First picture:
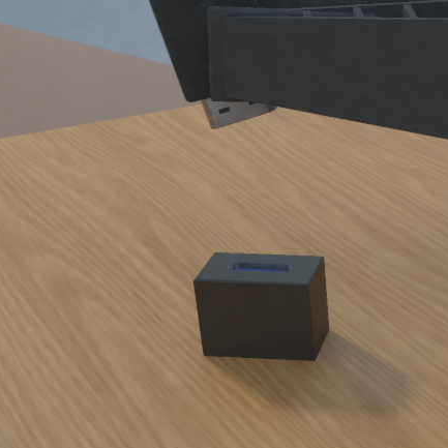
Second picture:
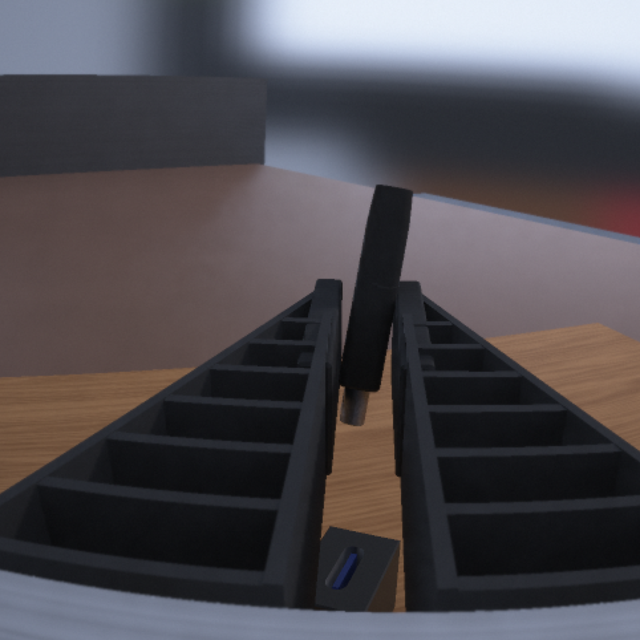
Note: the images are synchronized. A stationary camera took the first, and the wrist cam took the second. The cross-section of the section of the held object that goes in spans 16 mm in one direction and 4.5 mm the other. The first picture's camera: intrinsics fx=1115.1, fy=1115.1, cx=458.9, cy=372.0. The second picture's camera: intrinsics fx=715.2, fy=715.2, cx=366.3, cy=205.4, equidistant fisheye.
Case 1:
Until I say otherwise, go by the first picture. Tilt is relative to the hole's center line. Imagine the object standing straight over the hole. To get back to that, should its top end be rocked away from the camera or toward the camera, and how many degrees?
Toward the camera, 8.0 degrees.
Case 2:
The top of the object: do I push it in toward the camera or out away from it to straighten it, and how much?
In toward the camera, 8.0 degrees
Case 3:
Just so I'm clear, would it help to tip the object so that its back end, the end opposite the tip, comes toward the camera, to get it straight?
Yes
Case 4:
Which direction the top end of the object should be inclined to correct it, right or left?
It should be inclined to the right.
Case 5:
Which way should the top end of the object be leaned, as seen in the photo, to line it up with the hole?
Right
